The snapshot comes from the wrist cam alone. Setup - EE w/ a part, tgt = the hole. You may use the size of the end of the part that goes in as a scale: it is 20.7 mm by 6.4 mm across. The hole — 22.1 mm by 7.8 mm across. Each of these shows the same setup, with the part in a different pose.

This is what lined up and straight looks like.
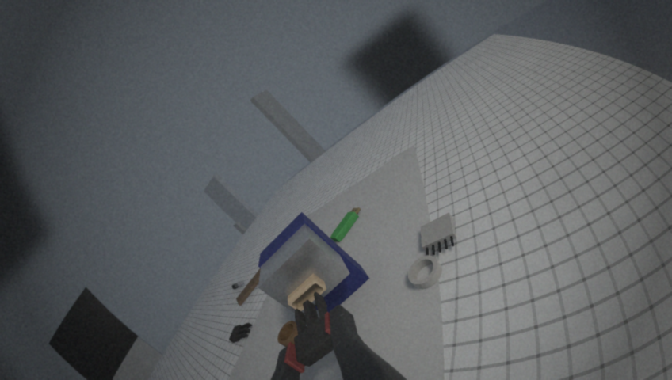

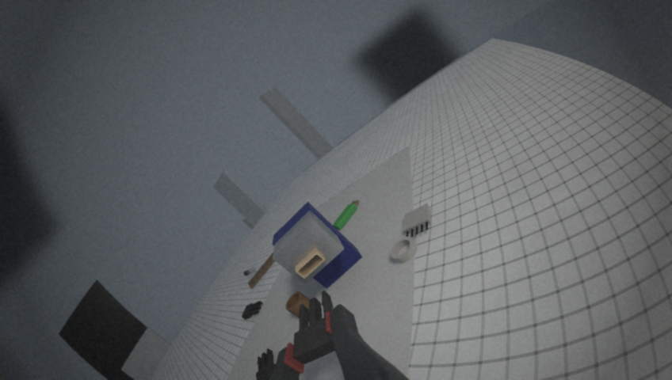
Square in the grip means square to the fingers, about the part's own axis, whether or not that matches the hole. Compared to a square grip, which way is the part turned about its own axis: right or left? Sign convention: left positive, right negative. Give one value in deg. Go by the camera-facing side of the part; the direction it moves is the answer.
-7
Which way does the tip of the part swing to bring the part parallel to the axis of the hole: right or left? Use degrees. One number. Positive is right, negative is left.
-5
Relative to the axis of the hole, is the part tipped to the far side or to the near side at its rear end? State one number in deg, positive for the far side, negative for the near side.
1
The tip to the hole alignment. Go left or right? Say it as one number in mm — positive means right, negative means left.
1.4
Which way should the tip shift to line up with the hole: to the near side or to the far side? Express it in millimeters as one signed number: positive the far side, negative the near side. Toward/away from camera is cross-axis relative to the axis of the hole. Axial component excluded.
6.2
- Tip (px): (315, 301)
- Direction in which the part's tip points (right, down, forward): [-0.10, -0.23, 0.97]

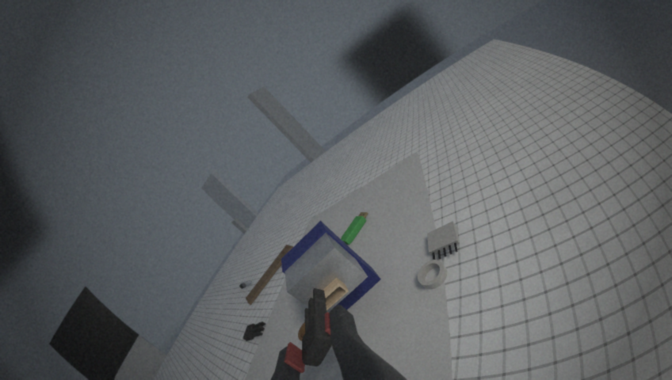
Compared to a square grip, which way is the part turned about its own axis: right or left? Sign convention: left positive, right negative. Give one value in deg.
27
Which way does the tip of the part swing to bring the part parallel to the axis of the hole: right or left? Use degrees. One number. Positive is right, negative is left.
-8
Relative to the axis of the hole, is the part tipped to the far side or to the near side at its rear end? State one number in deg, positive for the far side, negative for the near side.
1
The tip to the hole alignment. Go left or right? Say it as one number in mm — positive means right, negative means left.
11.2
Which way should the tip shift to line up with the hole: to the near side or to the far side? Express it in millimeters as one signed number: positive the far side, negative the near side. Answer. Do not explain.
19.0
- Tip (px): (314, 300)
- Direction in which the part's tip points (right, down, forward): [-0.11, -0.24, 0.96]

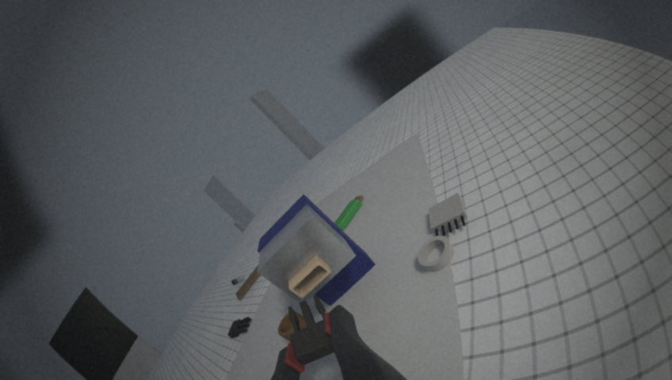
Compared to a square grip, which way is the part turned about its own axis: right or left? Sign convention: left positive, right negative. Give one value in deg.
-23
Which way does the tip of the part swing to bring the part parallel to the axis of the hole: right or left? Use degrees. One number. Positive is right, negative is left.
5
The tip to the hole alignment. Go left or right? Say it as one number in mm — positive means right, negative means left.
6.3
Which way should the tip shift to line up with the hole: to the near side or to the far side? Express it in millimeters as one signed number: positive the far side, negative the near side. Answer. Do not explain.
-15.6
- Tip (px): (304, 304)
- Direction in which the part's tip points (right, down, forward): [-0.31, -0.17, 0.94]

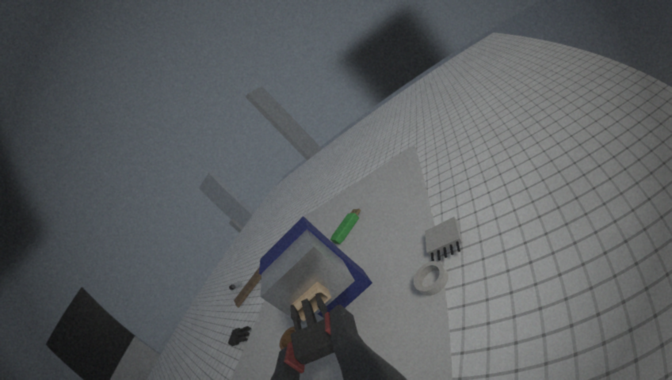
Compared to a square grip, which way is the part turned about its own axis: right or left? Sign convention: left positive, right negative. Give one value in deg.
-20
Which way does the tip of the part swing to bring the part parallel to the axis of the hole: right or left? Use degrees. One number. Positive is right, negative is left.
1
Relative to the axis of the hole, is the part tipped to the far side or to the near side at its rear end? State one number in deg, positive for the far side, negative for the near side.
2
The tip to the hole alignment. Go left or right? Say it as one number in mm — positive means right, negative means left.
2.6
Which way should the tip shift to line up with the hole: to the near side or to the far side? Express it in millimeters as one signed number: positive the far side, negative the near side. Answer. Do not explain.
3.8
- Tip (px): (306, 302)
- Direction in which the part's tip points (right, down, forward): [-0.27, -0.21, 0.94]
